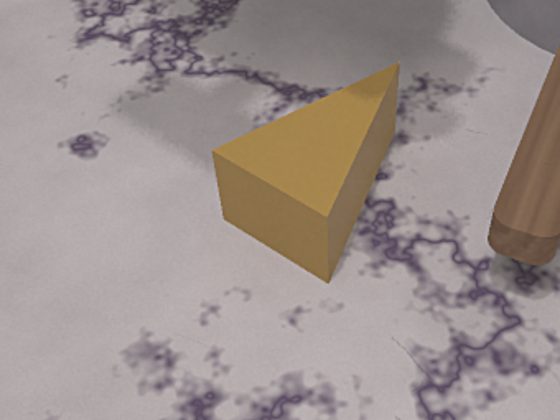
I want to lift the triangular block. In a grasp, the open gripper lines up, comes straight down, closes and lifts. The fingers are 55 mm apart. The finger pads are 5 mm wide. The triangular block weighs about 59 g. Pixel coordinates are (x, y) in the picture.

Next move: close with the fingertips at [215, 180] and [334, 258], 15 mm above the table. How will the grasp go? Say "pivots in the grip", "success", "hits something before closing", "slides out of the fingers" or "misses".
success
